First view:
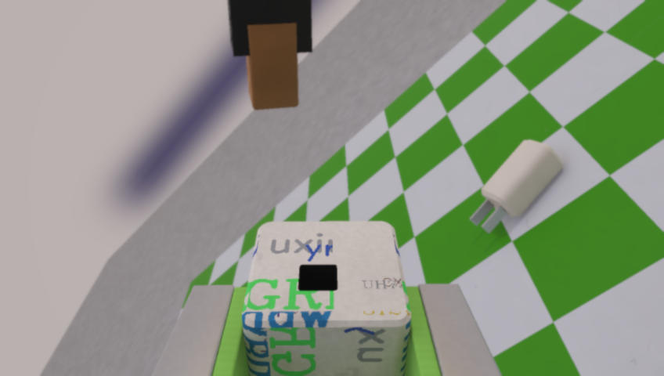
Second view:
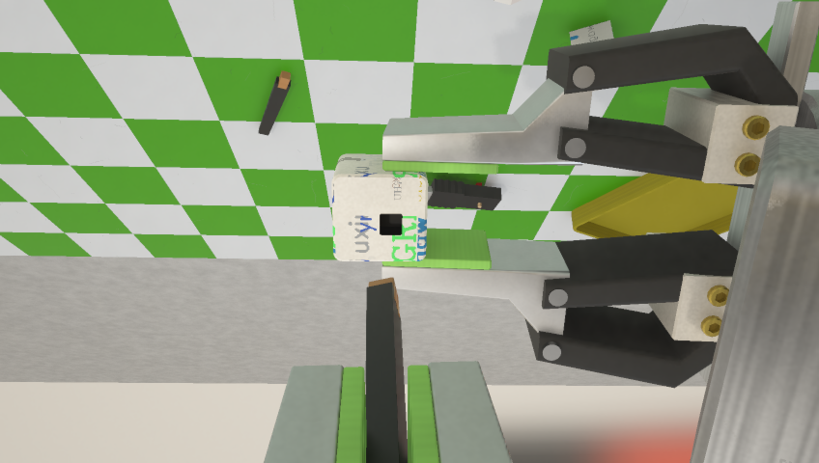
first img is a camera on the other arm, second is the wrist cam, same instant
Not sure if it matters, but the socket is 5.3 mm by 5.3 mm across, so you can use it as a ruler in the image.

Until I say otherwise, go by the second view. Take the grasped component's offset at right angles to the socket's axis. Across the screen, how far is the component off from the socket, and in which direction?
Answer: 2 mm to the left
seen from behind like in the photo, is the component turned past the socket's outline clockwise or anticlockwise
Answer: anticlockwise
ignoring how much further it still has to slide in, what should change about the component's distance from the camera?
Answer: make it closer
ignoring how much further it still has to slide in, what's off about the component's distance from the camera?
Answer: it's too far
